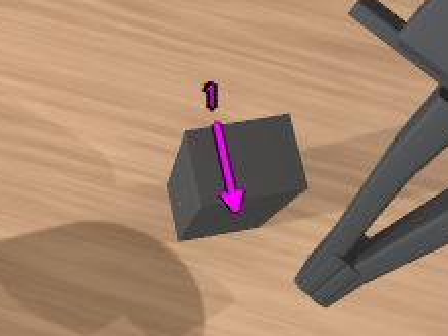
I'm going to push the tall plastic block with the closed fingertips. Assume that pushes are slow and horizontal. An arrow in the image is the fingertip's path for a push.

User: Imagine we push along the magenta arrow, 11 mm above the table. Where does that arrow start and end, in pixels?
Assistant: From (216, 125) to (235, 209)

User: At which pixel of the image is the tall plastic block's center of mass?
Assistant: (226, 186)

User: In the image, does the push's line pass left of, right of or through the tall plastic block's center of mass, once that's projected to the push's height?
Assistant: Right of it

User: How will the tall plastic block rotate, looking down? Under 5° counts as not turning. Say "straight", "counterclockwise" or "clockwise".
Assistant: clockwise
